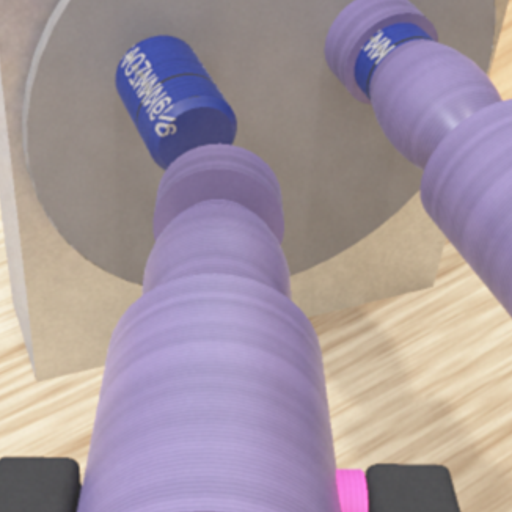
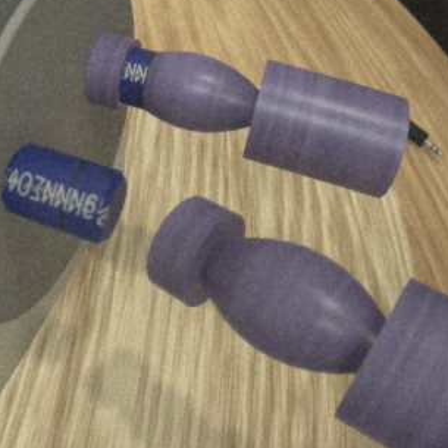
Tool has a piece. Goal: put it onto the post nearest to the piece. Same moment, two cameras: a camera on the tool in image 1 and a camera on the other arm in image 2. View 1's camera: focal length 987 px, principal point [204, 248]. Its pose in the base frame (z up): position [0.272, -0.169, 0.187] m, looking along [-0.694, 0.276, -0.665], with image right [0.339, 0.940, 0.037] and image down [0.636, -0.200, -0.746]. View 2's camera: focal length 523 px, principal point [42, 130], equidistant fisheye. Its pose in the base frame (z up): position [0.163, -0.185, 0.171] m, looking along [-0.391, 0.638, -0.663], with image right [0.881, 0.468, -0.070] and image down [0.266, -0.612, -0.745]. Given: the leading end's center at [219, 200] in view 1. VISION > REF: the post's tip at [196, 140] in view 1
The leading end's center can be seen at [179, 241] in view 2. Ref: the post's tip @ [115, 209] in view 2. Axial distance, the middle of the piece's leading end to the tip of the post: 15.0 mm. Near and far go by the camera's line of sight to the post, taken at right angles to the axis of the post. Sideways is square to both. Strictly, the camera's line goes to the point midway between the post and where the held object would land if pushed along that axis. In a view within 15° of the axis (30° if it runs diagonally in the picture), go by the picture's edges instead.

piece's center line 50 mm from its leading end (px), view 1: [213, 384]
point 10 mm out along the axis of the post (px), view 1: [215, 173]
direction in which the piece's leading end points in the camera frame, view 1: [0.03, -0.50, 0.87]
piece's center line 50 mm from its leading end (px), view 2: [394, 358]
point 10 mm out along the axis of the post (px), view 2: [159, 224]
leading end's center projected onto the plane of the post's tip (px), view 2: [113, 218]
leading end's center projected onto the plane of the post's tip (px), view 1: [189, 149]
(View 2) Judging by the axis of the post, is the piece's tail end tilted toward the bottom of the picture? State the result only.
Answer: yes
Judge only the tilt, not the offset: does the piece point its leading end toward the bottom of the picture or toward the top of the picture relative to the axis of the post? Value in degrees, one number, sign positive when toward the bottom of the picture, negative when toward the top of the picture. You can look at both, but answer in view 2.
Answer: -9
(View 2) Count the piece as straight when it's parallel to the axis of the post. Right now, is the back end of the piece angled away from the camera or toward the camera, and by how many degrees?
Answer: Toward the camera, 23 degrees
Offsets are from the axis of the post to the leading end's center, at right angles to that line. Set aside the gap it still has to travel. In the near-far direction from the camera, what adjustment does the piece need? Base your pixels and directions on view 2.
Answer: Move it nearer the camera.
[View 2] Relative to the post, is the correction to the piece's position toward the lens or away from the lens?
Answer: Toward the lens
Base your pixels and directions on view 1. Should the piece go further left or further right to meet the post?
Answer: right
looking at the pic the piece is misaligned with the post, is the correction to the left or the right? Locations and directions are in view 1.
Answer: to the right
